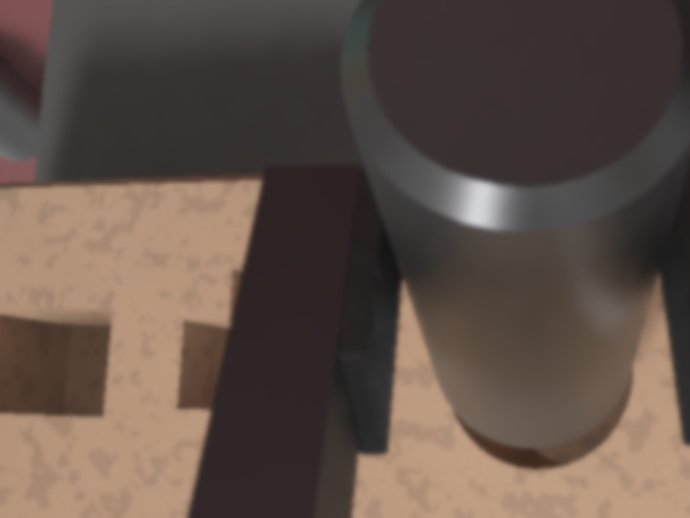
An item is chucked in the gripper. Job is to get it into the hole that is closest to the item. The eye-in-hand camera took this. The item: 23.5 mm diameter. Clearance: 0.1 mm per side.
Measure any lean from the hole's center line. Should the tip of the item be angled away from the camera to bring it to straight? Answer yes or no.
no

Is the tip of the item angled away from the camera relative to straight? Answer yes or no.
yes

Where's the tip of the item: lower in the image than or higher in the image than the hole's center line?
higher

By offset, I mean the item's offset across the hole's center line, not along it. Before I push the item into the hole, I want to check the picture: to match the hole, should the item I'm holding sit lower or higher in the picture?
lower

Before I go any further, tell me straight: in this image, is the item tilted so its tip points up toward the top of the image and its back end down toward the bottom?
No

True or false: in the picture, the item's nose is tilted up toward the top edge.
False

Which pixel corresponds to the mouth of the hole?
[537, 371]

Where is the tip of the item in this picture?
[533, 353]

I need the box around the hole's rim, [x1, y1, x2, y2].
[446, 275, 633, 469]

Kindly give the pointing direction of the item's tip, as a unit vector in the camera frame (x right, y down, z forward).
[0.01, 0.35, 0.94]

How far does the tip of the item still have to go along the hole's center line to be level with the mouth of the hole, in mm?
4.2 mm

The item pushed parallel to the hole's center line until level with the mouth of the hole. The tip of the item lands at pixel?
[542, 355]

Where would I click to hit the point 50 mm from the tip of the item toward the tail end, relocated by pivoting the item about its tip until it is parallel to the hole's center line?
[355, 300]
